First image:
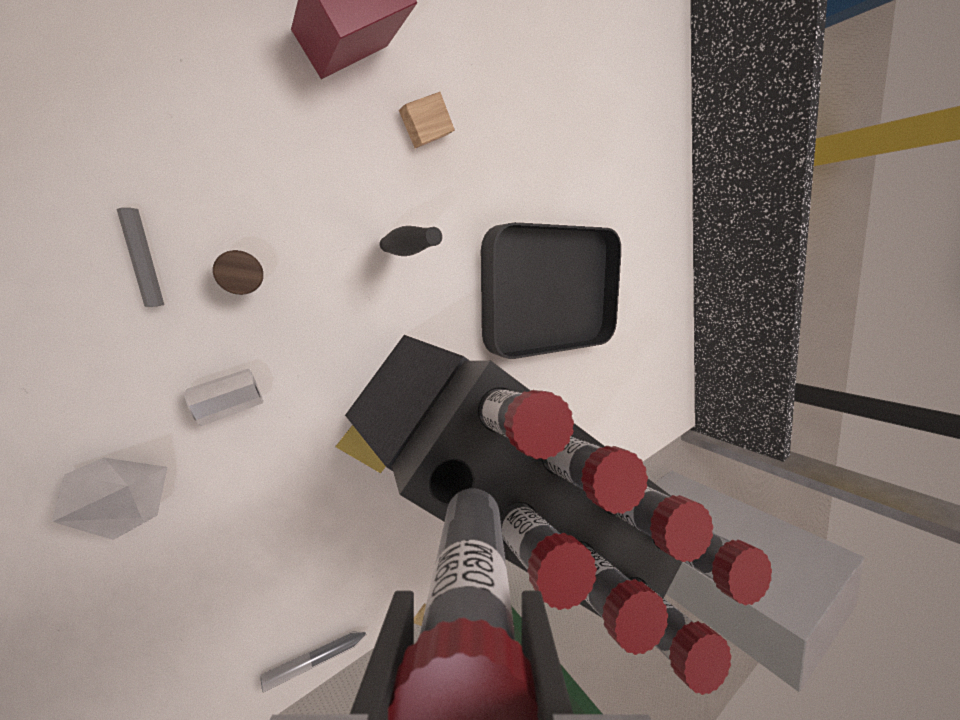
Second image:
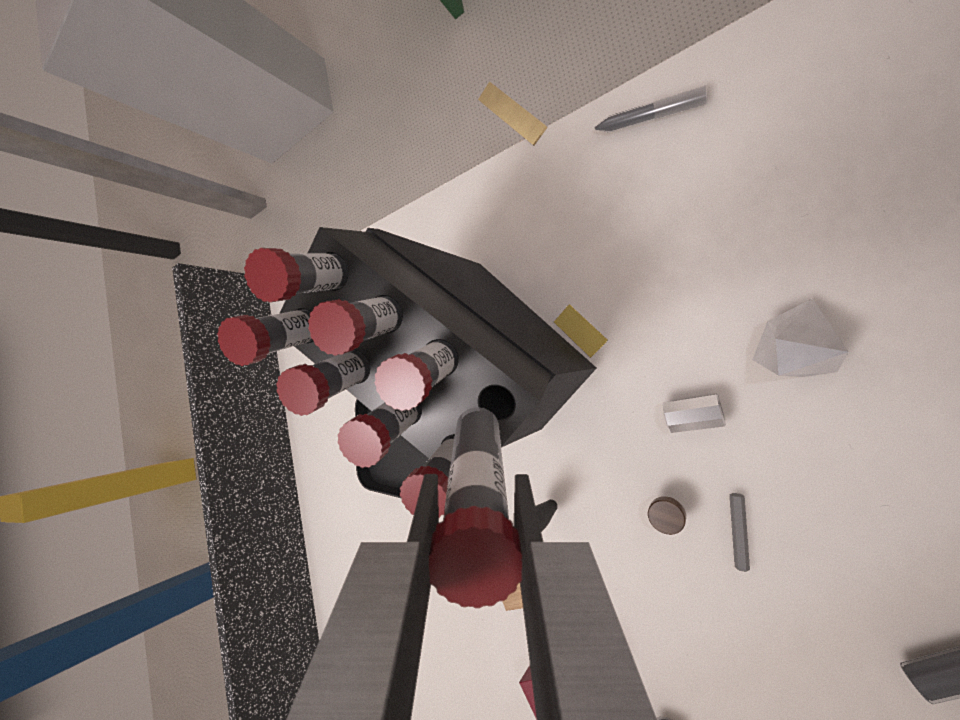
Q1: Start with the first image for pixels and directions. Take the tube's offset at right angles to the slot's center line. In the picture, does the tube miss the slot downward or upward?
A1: It misses downward in the picture.

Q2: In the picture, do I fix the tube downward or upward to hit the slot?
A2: Fix it upward in the picture.

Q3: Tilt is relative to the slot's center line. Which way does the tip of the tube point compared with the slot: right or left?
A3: Right
